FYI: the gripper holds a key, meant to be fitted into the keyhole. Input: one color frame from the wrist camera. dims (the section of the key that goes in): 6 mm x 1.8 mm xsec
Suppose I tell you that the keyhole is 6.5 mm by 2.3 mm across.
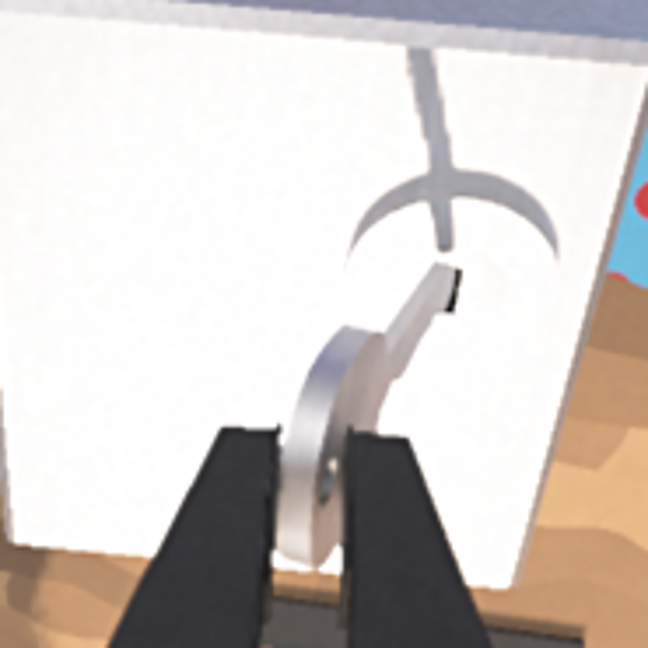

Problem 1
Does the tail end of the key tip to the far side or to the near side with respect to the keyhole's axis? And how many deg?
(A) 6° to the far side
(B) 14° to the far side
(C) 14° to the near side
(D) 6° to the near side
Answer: C
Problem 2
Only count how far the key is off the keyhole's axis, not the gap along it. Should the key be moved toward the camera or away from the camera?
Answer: away from the camera
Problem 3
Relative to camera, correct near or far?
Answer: Far
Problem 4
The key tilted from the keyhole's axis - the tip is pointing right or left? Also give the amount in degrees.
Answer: 16° right
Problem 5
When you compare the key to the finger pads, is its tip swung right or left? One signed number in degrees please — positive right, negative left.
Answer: +18
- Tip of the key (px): (445, 276)
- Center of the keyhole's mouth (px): (449, 291)
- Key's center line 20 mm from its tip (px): (391, 358)
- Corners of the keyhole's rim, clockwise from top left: (443, 265), (465, 267), (455, 316), (434, 314)
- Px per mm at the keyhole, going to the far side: 7.6
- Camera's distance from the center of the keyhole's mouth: 13.9 cm
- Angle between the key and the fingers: 21°
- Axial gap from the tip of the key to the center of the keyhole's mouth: 2 mm
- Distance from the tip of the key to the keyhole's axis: 4 mm
